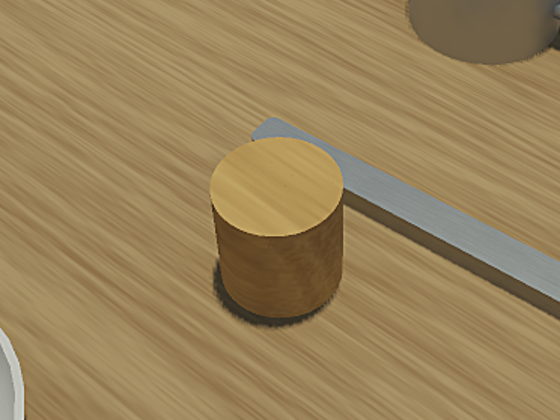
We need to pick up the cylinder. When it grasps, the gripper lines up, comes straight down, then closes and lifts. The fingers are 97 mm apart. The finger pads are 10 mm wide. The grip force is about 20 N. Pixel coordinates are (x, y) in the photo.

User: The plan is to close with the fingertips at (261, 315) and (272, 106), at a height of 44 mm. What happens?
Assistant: It's held firmly, and lifts cleanly.
